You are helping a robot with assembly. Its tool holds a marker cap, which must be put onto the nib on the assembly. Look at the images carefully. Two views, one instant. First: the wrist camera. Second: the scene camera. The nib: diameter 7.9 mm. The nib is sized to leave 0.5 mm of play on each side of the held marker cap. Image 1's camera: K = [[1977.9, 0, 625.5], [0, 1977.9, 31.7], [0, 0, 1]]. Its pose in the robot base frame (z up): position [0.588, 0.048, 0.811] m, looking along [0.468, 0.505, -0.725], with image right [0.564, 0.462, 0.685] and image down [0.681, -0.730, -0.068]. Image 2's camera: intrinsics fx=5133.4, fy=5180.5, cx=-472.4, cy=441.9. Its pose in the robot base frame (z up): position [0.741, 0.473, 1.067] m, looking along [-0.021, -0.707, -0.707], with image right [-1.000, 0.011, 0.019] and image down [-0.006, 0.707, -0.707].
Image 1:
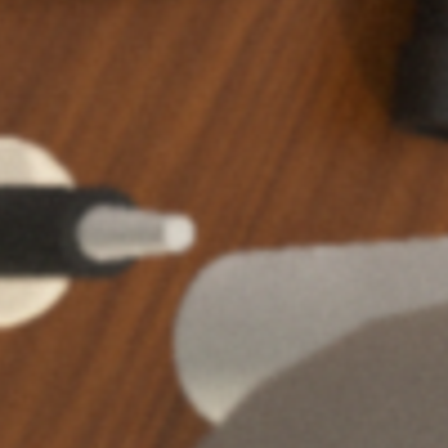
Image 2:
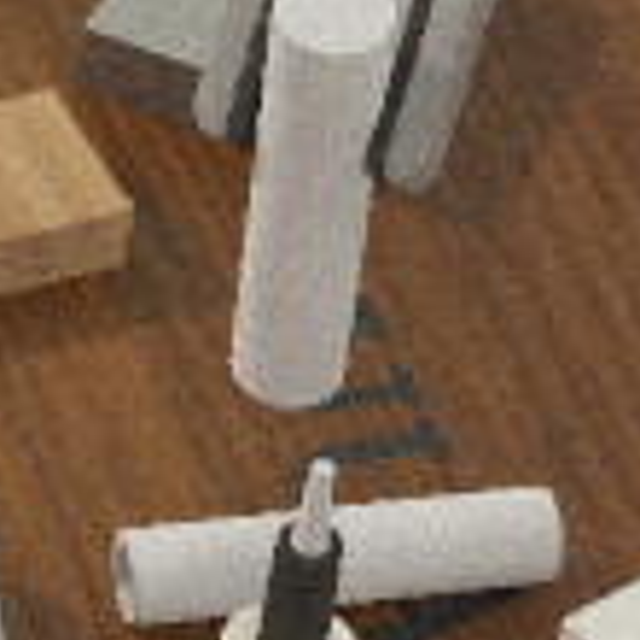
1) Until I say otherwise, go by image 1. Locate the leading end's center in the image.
[243, 340]
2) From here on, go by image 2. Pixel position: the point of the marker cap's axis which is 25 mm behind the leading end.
[308, 207]
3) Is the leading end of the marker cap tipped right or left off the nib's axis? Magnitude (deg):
1.3° right
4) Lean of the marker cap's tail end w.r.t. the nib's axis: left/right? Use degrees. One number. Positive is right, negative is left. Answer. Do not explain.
-1.3
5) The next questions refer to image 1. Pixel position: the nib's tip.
[179, 233]
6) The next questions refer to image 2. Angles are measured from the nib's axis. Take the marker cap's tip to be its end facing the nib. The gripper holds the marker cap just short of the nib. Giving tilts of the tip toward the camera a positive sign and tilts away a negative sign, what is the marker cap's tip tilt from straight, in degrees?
-7.1°
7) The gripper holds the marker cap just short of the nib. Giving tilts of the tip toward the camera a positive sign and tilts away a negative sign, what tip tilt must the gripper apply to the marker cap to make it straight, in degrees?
+7.1°
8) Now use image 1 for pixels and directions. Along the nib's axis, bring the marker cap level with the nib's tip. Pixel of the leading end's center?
[172, 334]
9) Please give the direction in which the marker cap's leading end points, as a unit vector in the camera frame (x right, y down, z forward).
[-0.76, 0.12, 0.64]
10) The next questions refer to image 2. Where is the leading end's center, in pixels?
[287, 365]
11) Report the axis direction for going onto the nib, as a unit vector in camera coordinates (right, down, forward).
[-0.02, 0.71, 0.71]
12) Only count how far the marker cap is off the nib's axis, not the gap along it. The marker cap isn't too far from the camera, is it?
Yes, it is.
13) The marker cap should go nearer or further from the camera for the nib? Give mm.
Nearer, 4.6 mm.
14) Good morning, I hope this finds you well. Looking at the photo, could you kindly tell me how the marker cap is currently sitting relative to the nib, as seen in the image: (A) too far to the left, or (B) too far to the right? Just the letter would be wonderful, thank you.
A
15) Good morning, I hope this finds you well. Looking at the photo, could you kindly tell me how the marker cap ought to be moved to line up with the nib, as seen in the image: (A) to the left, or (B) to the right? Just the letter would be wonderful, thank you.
B
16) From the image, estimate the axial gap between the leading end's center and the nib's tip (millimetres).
9.2
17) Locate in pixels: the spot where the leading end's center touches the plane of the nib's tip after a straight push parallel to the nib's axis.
[276, 428]
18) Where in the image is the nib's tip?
[323, 468]
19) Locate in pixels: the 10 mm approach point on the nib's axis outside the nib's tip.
[335, 399]
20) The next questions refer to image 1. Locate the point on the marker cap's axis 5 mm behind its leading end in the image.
[291, 339]
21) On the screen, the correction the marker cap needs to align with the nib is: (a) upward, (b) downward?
(a) upward
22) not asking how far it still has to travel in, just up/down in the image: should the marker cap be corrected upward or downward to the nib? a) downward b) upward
b
